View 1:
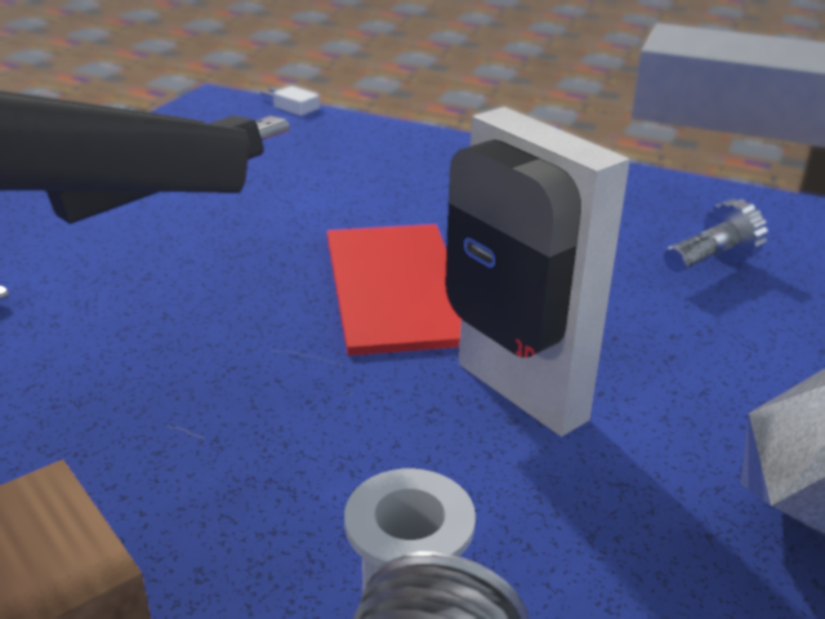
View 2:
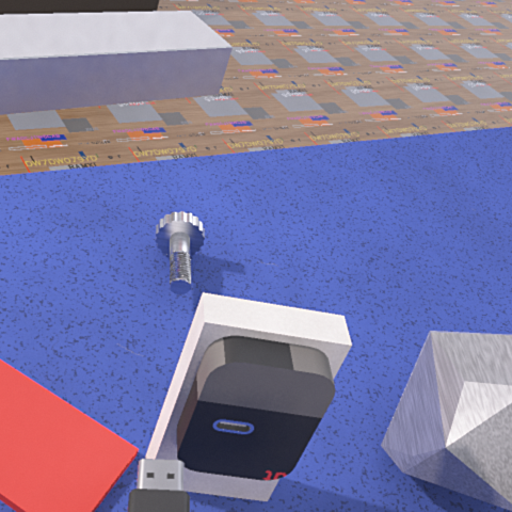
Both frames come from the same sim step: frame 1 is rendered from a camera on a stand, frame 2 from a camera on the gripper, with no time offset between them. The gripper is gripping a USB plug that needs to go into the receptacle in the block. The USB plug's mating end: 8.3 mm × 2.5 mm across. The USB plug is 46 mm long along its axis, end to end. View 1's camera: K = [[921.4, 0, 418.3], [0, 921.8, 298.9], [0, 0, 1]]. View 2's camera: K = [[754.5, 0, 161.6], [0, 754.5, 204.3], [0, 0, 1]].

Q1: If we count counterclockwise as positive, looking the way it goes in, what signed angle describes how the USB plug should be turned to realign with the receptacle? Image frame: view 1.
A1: -12°

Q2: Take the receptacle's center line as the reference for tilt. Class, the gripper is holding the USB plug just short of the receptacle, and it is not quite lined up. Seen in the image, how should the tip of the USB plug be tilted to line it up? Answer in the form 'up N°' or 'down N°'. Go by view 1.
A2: down 4°

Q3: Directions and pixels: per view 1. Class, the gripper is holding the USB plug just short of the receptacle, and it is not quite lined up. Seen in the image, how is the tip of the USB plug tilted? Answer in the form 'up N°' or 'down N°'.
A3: up 4°

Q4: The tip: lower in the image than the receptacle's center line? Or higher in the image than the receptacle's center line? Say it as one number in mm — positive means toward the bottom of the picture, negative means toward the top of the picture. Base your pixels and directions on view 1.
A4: -38.5

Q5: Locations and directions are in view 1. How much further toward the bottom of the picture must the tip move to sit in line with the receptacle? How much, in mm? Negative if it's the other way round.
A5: +38.5

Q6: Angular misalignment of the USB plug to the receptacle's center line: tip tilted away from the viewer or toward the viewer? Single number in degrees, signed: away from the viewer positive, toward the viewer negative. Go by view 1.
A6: -4

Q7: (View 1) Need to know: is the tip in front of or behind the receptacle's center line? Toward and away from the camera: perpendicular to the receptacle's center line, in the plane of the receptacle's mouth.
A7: behind

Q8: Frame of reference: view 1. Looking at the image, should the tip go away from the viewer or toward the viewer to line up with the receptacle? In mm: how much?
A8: 5.8 mm toward
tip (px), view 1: (280, 123)
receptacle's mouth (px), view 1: (479, 252)
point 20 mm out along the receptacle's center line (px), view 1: (408, 280)
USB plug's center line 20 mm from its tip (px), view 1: (189, 154)
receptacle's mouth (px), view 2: (233, 426)
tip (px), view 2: (161, 462)
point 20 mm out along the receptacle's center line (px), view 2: (240, 501)
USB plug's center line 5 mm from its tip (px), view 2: (160, 488)
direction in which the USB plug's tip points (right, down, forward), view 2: [0.05, -0.66, 0.75]
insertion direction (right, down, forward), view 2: [0.00, -0.60, 0.80]
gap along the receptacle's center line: 33.8 mm
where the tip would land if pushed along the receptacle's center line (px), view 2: (161, 327)
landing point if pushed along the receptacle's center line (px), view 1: (410, 89)

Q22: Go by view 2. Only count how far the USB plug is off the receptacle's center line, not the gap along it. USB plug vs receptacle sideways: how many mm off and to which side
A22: 15.4 mm, left

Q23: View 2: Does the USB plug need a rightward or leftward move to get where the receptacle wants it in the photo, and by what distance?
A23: Rightward, 15.4 mm
